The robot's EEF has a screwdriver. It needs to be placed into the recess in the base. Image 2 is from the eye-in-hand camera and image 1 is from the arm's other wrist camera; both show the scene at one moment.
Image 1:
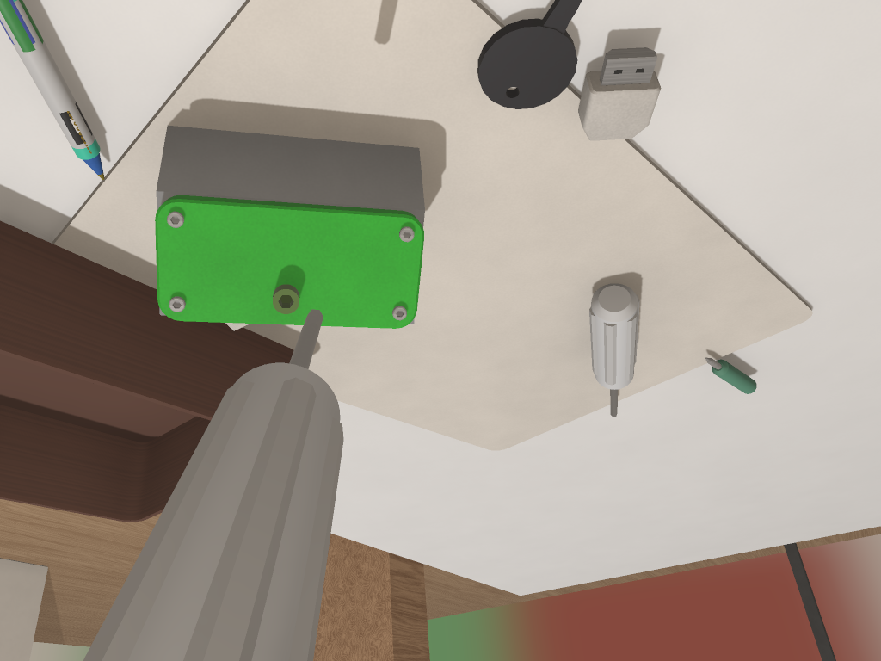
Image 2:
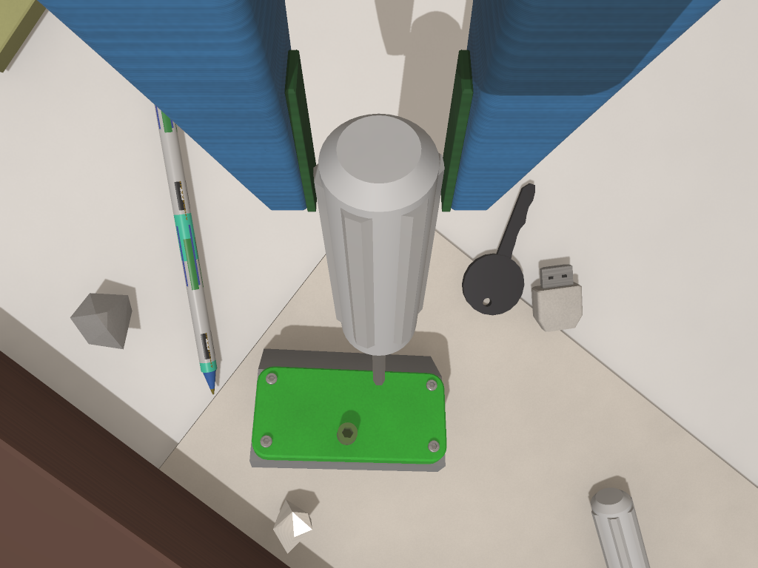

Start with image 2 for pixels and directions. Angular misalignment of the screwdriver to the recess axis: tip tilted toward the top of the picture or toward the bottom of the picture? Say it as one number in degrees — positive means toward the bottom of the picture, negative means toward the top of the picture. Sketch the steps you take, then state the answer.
Tip at (378, 380)
50 mm back along its center line: (378, 322)
If it were straight, that would be at (403, 324)
The difference has a component of 0.8 px toward the top of the picture
At about 3.65 px/mm, that's 0.8 / 3.65 = 0.2 mm
Its rear end leans asin(0.2 / 50) = 0° that way
So: 0
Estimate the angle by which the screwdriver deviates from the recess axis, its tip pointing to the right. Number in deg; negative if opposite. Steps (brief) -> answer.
Tip at (378, 380)
50 mm back along its center line: (378, 322)
If it were straight, that would be at (403, 324)
The difference has a component of 24.4 px to the left
At about 3.9 px/mm, that's 24.4 / 3.9 = 6.3 mm
Its rear end leans asin(6.3 / 50) = 7° that way, so its tip points to the right
So: 7
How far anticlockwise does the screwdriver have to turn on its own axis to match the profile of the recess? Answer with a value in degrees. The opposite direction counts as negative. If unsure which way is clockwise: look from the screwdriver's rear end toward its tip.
0
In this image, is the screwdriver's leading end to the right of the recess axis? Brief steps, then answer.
Tip at (378, 380), recess at (347, 432)
Gap along the axis ≈ 37.8 mm
Pushed straight in, it lands at (366, 409)
Its miss has a component of 18.5 px to the right
Scale that way ≈ 2.63 px/mm
Offset = 18.5 / 2.63 = 7.0 mm
So: Yes
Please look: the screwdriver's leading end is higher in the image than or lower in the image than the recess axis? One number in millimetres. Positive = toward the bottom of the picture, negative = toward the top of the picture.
-9.1
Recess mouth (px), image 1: (286, 301)
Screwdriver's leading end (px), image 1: (315, 316)
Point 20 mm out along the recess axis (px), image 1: (284, 325)
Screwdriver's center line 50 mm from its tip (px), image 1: (284, 410)
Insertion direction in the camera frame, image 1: [-0.18, -0.35, 0.92]
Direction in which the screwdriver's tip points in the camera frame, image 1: [-0.06, -0.34, 0.94]
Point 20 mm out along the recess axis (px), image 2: (352, 420)
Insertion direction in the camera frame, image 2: [-0.13, 0.43, 0.89]
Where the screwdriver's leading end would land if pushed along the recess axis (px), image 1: (312, 272)
